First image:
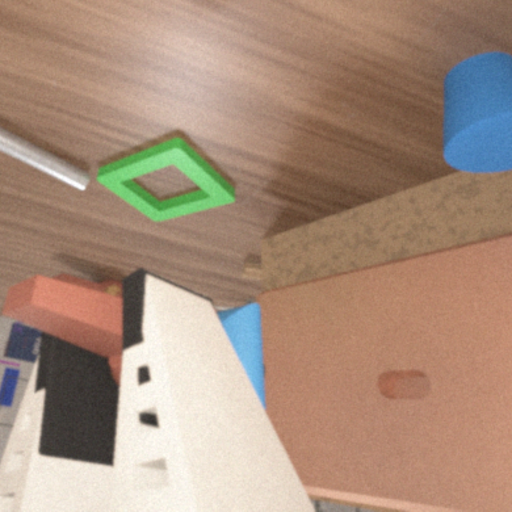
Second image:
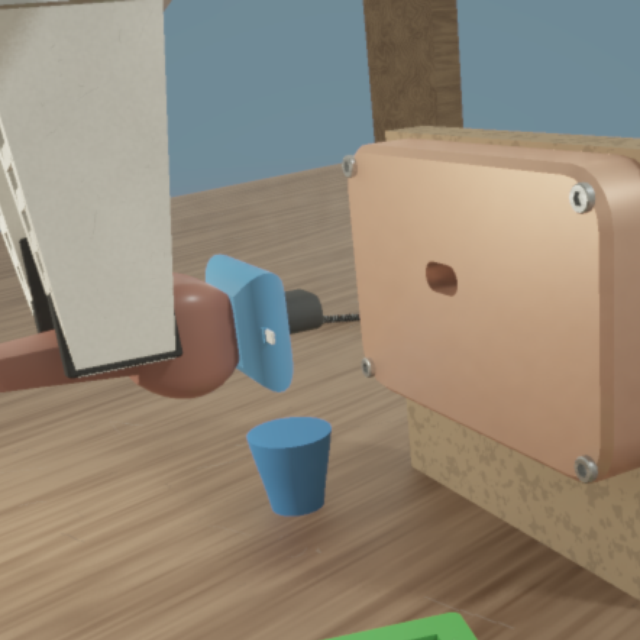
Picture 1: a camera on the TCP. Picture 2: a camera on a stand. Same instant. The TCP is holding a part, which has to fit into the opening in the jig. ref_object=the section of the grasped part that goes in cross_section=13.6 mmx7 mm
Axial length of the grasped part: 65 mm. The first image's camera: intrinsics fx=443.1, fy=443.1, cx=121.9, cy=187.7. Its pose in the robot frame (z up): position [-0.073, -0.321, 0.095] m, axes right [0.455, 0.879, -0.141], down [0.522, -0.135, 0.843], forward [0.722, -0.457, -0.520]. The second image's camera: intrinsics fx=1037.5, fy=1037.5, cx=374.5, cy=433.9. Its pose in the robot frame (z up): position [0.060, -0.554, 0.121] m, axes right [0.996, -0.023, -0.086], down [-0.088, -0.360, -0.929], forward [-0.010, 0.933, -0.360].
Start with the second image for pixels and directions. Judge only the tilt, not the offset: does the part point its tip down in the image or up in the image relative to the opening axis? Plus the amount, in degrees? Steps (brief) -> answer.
Tip at [310, 308]
50 mm back along its center line: [55, 357]
If it were straight, that would be at [59, 362]
The difference has a component of 5.7 px up in the image
At about 5.61 px/mm, that's 5.7 / 5.61 = 1.0 mm
Its rear end leans asin(1.0 / 50) = 1° that way, so its tip points down in the image
=> down, 1°
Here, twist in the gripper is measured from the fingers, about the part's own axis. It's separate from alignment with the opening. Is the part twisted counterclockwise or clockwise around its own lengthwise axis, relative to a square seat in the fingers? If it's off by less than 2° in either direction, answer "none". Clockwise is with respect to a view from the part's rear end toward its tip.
clockwise
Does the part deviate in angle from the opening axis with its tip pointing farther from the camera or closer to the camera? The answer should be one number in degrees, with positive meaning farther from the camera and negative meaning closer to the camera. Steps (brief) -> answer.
Tip at [310, 308]
50 mm back along its center line: [55, 357]
If it were straight, that would be at [59, 362]
The difference has a component of 3.0 px farther from the camera
At about 0.98 px/mm, that's 3.0 / 0.98 = 3.1 mm
Its rear end leans asin(3.1 / 50) = 4° that way, so its tip points closer to the camera
=> -4
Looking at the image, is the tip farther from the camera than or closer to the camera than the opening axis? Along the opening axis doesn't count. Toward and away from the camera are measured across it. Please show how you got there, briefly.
The second image: tip at [310, 308], opening at [441, 278]
The first image: tip at [244, 371], opening at [403, 384]
Let g be the gap along the axis, d the offset away from the second image's camera, and s the offset downward in the second image
s ≈ 0.3 mm
In the second image it looks 26.5 mm out along the axis: 0.86 g + 0.51 d = 26.5
In the first image it looks 32.7 mm out along the axis: 0.47 g - 0.69 d + 0.55 s = 32.7
Solving: g = 41.9 mm, d = -18.6 mm
=> closer
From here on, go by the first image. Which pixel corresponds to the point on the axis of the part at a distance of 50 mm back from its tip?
[84, 317]
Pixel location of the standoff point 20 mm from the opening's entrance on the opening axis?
[360, 368]
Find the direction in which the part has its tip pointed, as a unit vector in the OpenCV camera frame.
[0.78, 0.42, 0.47]
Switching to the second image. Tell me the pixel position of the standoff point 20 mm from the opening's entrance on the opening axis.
[366, 294]
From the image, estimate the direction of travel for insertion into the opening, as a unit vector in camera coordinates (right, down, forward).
[0.87, -0.25, 0.43]
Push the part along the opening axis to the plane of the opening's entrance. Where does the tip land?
[484, 270]
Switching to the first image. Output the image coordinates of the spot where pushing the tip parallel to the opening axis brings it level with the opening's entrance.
[342, 403]
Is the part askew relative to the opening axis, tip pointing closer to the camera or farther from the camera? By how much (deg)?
farther, 4°
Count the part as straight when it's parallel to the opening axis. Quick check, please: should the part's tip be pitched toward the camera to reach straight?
Yes
